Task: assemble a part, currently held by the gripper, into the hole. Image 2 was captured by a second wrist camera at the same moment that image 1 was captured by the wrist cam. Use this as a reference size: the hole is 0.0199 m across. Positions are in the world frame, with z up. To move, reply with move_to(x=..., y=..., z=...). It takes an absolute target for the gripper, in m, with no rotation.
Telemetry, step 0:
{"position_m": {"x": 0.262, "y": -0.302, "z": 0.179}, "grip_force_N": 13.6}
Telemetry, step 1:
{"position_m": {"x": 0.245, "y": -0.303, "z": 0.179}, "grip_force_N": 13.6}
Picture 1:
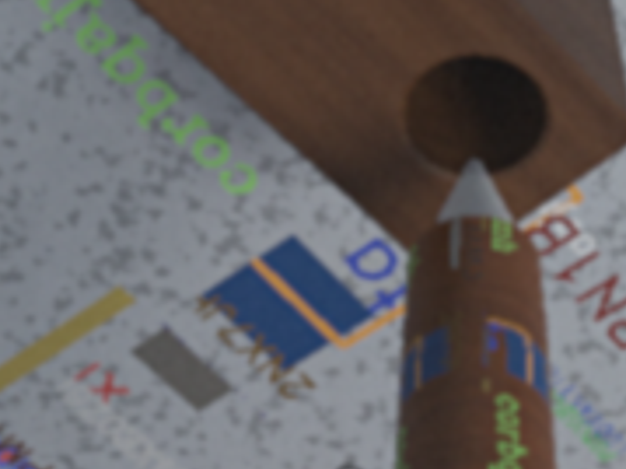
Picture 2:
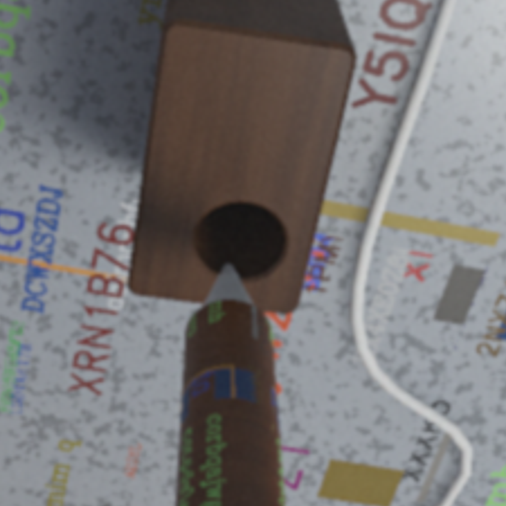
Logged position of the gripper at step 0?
{"x": 0.262, "y": -0.302, "z": 0.179}
